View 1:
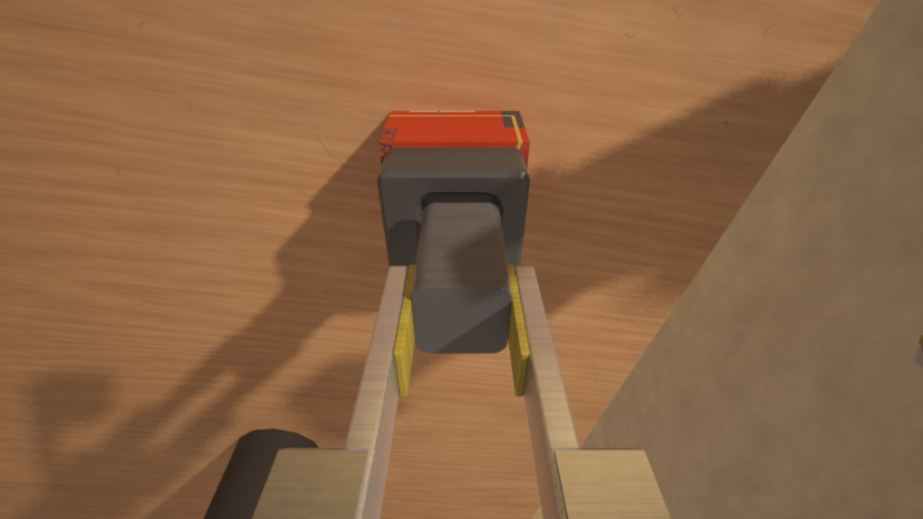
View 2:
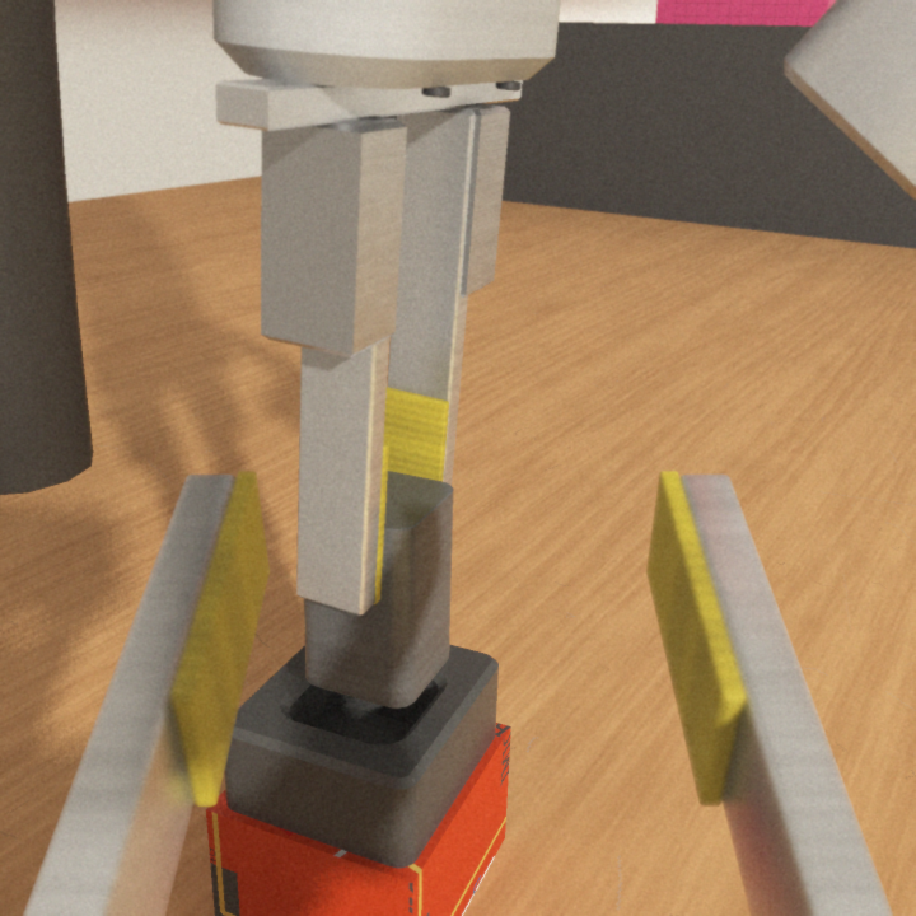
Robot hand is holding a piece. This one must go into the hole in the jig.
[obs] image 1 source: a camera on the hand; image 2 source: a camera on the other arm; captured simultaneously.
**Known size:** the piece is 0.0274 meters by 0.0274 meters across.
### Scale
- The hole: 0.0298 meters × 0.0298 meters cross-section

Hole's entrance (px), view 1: (458, 230)
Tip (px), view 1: (461, 234)
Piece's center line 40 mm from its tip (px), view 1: (461, 312)
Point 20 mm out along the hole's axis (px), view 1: (458, 261)
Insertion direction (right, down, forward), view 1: [0.00, -0.62, 0.79]
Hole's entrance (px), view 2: (365, 692)
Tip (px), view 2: (379, 666)
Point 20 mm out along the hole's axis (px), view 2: (364, 620)
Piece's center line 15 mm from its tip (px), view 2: (378, 610)
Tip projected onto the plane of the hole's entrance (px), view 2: (379, 699)
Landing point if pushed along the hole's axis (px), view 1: (461, 221)
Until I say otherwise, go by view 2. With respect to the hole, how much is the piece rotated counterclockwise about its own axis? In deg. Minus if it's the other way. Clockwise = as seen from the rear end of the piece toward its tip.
0
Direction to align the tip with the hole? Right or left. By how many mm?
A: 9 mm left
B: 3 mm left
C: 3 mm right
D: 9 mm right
B
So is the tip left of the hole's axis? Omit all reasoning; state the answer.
No
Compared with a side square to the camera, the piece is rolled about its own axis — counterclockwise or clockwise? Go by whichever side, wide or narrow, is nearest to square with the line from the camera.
Clockwise
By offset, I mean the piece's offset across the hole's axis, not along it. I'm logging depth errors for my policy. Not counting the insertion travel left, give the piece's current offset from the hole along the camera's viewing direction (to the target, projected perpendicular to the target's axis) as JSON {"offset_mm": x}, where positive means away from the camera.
{"offset_mm": -3}
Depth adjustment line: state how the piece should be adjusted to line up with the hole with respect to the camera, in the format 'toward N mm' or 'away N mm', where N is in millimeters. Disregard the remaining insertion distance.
away 3 mm
